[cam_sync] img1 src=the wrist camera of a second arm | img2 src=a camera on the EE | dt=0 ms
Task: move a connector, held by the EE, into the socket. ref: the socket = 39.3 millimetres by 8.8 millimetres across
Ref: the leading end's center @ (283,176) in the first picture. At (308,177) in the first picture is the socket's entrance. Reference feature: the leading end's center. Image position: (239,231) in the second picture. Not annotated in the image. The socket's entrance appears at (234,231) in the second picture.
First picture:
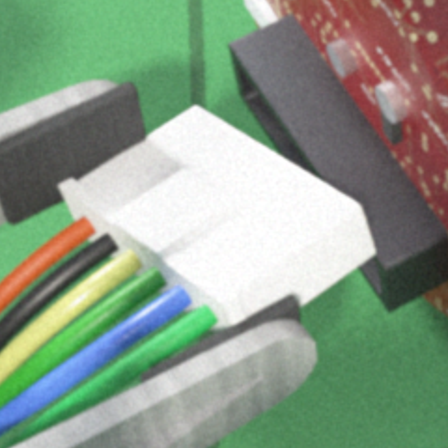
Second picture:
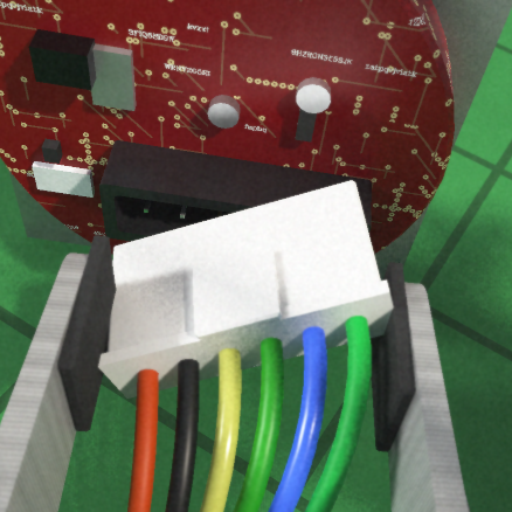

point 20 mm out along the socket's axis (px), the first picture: (181,242)
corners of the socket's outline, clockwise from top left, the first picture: (236,60), (377,265), (381,296), (244,97)
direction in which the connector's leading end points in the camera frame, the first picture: [0.72, -0.58, 0.38]
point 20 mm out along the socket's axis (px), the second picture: (217,331)
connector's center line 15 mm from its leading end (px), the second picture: (246,304)
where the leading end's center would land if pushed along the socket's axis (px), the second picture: (242,213)
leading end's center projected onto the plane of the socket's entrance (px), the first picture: (308,163)
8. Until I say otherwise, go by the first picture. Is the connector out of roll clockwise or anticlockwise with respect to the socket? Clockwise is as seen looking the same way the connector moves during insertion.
anticlockwise
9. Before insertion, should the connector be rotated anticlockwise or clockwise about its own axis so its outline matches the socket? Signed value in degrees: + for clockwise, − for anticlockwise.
+23
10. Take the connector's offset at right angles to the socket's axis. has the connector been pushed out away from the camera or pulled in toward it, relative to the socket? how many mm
pulled in toward the camera, 4.5 mm
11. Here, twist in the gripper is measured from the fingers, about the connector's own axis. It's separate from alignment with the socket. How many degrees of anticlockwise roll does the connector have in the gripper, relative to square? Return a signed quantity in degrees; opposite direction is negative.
+21
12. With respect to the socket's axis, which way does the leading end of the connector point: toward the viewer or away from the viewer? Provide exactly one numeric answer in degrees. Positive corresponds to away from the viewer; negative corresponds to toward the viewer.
+10
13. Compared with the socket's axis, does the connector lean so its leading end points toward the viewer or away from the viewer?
away
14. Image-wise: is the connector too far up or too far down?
Too far up
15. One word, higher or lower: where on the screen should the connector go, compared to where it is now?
lower
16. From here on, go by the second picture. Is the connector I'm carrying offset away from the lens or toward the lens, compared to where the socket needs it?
It's offset toward the lens.
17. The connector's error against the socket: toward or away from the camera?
Toward
